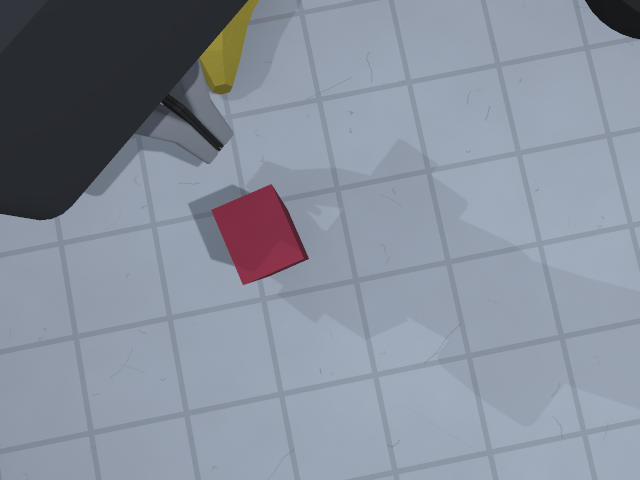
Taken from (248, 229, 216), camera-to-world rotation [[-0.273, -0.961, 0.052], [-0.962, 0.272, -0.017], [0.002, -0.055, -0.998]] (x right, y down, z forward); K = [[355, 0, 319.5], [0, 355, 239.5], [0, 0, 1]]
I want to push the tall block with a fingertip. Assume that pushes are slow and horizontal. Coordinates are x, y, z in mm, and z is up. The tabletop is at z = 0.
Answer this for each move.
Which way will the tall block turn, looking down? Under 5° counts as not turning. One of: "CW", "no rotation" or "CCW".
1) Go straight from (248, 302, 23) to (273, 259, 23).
CW
